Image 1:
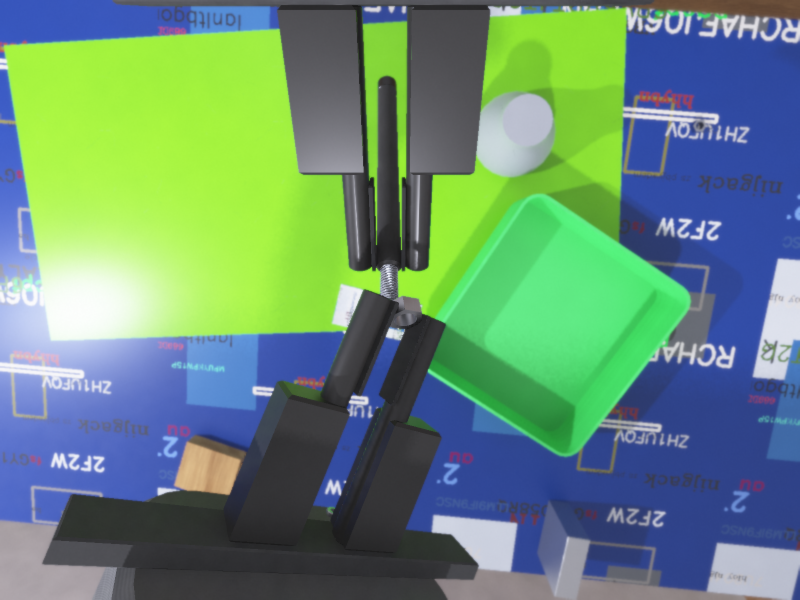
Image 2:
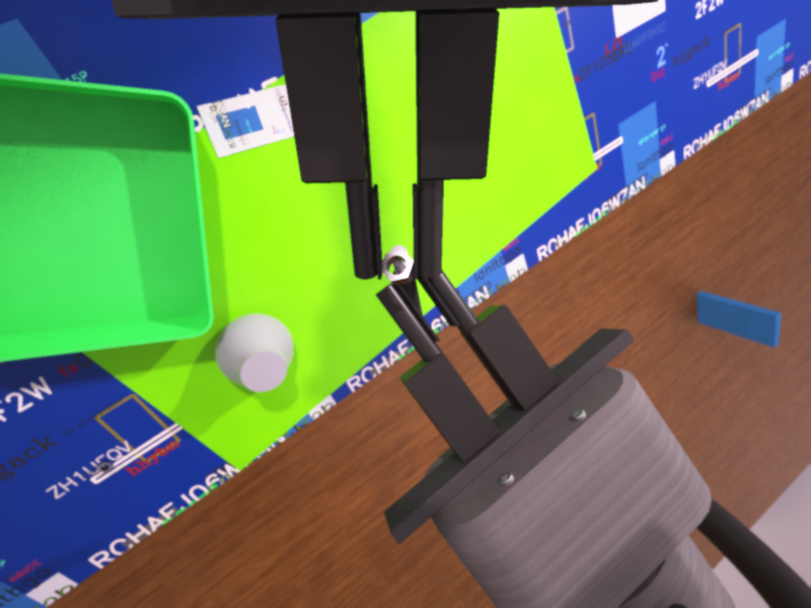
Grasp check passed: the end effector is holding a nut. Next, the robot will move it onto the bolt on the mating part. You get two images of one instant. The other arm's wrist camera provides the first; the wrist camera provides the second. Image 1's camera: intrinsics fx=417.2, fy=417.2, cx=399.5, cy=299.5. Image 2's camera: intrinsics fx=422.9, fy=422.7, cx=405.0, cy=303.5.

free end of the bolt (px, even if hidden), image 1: (389, 311)
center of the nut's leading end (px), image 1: (403, 305)
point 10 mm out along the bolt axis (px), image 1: (389, 341)
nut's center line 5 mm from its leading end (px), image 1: (405, 319)
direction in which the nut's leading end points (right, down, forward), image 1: [-0.15, -0.81, 0.57]
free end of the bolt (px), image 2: (398, 252)
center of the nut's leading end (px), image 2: (399, 269)
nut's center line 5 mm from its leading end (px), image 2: (396, 265)
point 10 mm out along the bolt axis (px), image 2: (394, 237)
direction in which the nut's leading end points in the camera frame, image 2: [0.14, 0.22, 0.97]
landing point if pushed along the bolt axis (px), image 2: (399, 271)
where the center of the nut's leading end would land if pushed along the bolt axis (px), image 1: (402, 302)
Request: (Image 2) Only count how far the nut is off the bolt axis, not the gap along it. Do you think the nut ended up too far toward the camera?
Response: Yes
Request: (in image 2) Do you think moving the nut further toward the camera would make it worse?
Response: Yes
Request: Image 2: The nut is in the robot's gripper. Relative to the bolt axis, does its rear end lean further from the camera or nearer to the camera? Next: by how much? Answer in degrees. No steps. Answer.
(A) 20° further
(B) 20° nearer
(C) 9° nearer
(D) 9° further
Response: C
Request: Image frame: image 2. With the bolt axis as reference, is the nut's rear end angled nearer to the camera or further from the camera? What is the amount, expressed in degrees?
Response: 9° nearer
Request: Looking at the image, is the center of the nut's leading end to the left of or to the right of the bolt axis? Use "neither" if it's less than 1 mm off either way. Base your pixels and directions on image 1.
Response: right
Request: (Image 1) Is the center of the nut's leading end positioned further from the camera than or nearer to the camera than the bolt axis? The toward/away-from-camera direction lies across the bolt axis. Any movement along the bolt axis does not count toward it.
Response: nearer
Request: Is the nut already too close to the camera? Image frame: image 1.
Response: Yes
